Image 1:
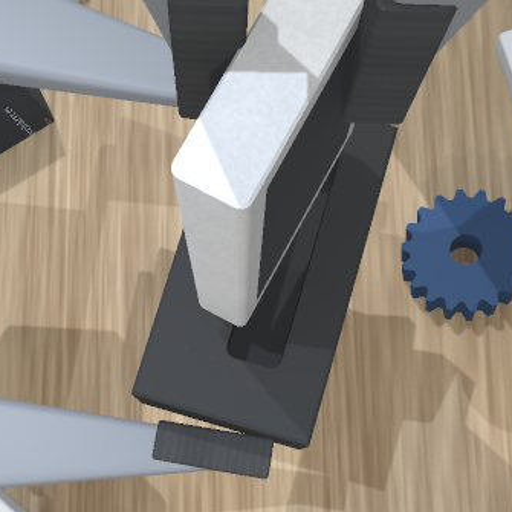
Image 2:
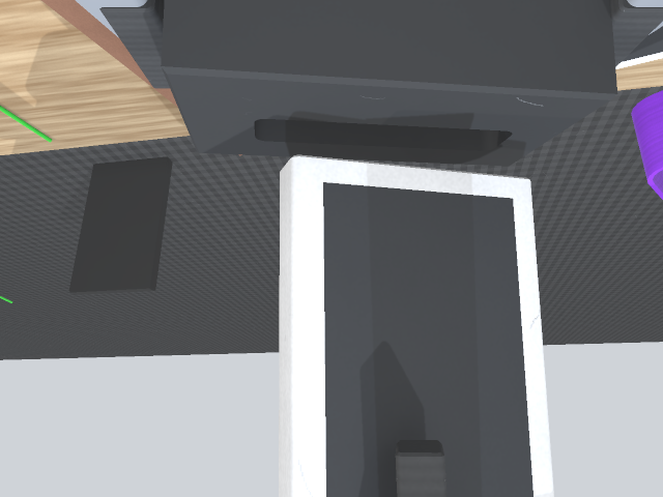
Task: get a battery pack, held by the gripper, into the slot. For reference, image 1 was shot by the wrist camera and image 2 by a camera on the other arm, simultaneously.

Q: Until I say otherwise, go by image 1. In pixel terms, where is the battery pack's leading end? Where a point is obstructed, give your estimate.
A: [277, 214]
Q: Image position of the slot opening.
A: [284, 251]
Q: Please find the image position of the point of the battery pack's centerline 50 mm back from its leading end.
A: [292, 102]
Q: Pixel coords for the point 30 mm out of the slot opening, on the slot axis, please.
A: [295, 207]
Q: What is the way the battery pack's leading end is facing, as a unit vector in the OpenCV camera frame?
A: [0.01, 0.16, 0.99]
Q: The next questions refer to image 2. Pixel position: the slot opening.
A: [382, 136]
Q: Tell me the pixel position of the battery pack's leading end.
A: [409, 174]
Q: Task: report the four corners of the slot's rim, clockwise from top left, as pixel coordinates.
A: [253, 118], [516, 131], [490, 151], [255, 140]
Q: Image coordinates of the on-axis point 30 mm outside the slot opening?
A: [383, 273]
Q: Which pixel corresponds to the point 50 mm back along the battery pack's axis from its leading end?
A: [418, 423]
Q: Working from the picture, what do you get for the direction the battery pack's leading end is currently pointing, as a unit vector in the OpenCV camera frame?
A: [-0.01, -0.99, 0.16]
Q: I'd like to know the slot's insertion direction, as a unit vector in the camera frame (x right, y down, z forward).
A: [0.01, -0.99, 0.14]
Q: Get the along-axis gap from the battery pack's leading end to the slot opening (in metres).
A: 0.0095 m
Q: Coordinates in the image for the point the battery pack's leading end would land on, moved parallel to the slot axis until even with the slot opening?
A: [408, 131]
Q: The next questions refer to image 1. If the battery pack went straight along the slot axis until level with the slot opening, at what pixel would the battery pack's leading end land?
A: [274, 227]
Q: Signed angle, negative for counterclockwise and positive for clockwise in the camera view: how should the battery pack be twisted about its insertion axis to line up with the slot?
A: -12°
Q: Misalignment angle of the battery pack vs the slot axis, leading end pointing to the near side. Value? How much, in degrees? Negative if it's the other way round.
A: 1
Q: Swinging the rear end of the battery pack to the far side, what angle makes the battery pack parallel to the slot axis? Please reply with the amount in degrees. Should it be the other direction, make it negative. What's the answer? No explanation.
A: -1
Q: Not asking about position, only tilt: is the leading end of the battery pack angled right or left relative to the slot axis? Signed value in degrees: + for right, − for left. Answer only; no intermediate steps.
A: 1
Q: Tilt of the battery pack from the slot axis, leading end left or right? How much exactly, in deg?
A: right, 1°
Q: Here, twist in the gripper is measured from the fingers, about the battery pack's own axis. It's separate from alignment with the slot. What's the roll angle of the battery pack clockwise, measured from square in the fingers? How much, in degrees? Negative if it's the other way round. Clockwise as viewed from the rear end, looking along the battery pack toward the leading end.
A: 27
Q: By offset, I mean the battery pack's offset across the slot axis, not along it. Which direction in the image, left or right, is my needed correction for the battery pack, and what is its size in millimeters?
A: Right, 3.4 mm
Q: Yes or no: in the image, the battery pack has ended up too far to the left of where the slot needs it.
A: Yes
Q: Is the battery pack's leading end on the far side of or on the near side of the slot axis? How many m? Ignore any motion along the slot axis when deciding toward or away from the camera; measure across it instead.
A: far side, 0.0052 m
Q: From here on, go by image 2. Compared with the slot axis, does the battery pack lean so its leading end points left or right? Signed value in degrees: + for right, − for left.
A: -1
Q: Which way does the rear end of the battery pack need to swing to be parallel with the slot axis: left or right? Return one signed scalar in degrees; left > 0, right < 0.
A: 1
